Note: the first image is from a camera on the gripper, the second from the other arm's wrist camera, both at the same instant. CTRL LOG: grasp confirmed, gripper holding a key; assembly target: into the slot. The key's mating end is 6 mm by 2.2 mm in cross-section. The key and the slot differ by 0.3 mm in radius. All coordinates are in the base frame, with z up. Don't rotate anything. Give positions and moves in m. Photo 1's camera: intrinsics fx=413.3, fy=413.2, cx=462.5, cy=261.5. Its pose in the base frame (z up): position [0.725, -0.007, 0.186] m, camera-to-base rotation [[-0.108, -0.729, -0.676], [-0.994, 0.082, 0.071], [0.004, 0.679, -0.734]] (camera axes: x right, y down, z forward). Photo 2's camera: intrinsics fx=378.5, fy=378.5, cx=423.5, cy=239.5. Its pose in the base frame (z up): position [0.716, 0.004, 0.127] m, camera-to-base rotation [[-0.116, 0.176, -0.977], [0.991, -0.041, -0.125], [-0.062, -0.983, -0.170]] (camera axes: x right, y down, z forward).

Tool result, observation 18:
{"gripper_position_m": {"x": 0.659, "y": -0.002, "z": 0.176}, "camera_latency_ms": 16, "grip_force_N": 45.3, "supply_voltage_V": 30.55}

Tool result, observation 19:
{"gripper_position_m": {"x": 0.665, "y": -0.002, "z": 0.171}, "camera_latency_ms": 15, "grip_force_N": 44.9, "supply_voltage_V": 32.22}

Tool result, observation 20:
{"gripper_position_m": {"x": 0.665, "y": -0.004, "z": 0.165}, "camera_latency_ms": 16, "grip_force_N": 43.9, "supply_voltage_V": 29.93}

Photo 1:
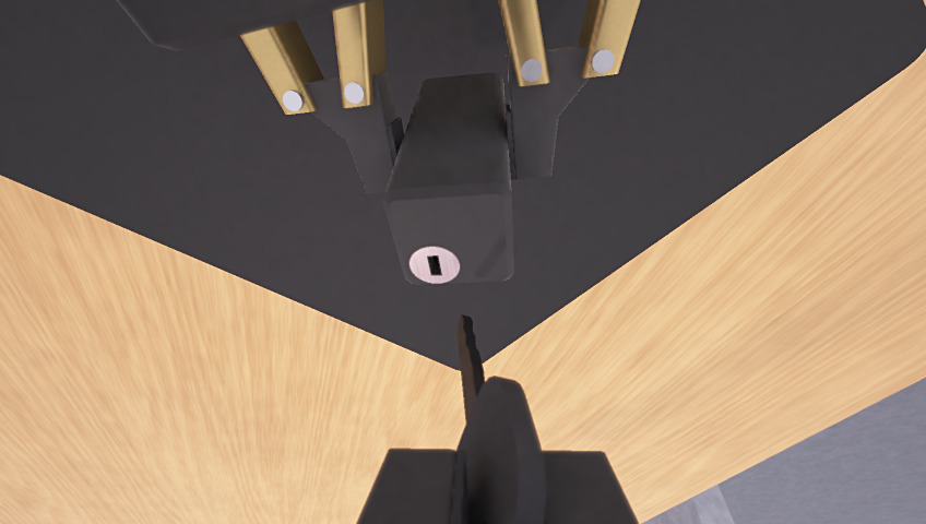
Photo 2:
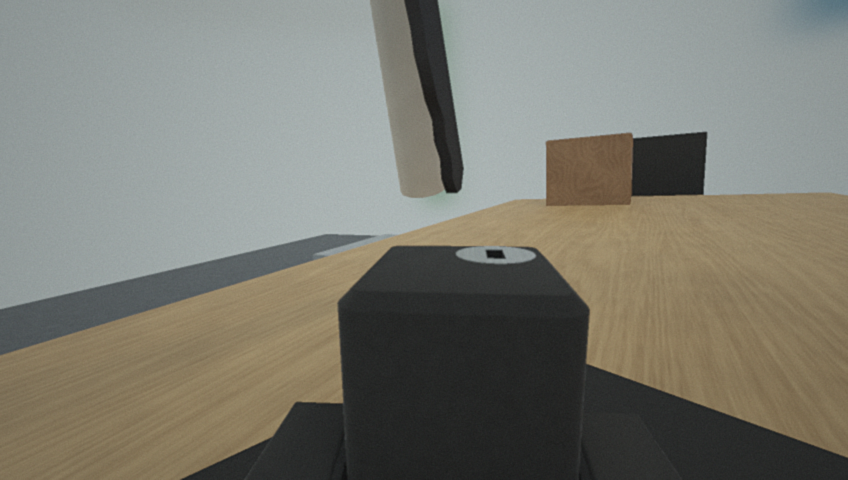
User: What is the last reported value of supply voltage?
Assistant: 29.93 V
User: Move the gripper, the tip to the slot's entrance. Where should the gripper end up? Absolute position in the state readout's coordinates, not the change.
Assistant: {"x": 0.674, "y": 0.002, "z": 0.155}
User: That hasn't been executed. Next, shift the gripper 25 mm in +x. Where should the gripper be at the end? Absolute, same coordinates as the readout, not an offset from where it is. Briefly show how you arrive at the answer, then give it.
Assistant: Now at {"x": 0.665, "y": -0.004, "z": 0.165}
Move by {"x": 0.025, "y": 0.000, "z": 0.000}
x: 0.665 + 0.025 = 0.690
y: -0.004 + 0.000 = -0.004
z: 0.165 + 0.000 = 0.165
Final answer: {"x": 0.690, "y": -0.004, "z": 0.165}
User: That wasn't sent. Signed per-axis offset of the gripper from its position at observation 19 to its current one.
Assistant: {"x": 0.000, "y": -0.002, "z": -0.006}
